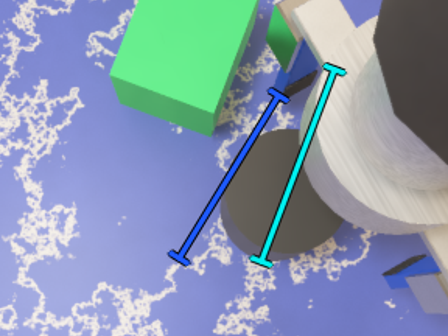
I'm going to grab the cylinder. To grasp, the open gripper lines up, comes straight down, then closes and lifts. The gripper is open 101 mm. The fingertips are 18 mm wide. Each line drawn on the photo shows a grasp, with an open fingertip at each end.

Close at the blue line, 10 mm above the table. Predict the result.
It slips out as the fingers close.
